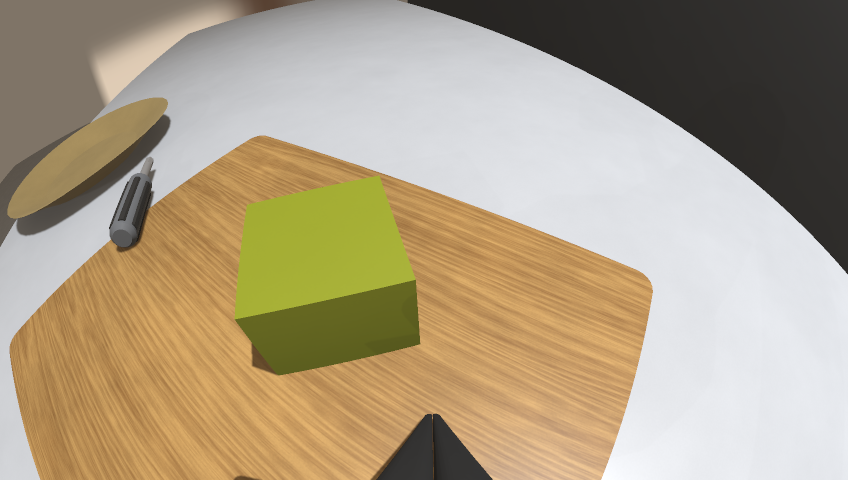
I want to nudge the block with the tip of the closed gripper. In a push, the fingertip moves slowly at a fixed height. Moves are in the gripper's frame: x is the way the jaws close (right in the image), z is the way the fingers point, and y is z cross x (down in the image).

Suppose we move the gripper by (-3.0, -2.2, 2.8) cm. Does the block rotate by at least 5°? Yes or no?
No

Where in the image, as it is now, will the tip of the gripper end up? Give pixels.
(352, 329)
